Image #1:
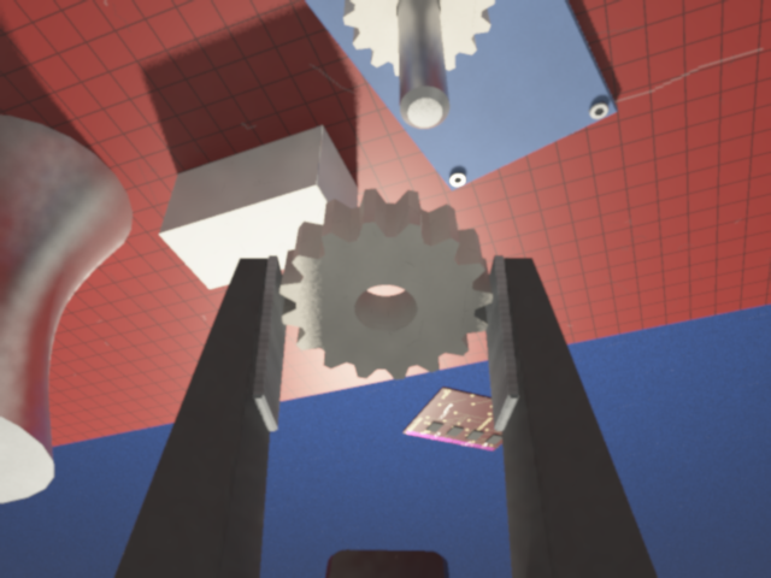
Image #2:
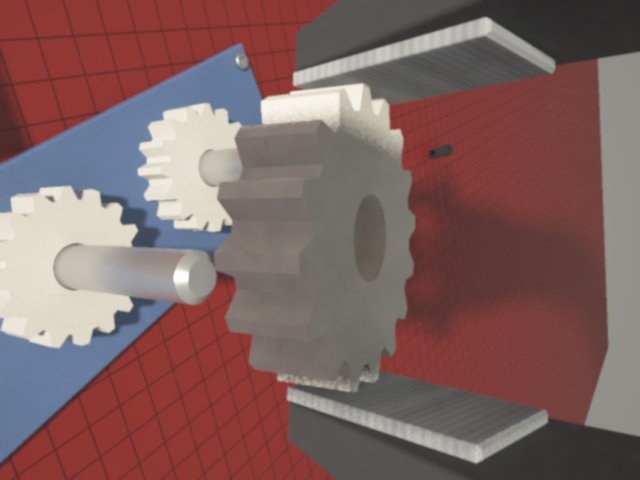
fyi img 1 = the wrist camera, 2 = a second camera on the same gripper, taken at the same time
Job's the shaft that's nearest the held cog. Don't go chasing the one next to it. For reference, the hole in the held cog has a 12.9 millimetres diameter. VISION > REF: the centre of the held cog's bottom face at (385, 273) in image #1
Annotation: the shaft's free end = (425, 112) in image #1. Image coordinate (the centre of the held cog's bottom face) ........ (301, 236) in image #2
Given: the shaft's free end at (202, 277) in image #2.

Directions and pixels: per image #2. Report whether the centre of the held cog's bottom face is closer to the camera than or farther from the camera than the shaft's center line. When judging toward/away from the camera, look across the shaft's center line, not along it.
Closer

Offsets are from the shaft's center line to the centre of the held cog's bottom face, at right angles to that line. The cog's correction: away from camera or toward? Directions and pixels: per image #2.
Away from the camera.

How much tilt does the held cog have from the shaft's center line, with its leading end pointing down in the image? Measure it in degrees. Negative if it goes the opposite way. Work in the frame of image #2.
0.6

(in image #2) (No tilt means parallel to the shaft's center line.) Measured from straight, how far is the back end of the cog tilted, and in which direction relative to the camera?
9.1°, away from the camera

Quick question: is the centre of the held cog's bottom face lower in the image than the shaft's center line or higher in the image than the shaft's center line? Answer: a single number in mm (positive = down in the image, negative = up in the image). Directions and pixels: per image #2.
-8.4

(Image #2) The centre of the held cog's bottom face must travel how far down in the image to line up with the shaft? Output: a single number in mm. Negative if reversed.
8.4
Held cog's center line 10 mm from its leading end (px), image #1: (385, 304)
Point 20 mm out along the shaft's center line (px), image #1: (428, 166)
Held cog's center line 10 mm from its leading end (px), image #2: (361, 237)
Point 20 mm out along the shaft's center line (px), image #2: (272, 283)
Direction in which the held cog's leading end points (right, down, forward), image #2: [-0.89, -0.02, 0.45]
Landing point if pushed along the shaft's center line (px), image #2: (146, 233)
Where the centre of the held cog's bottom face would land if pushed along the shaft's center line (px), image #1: (385, 161)
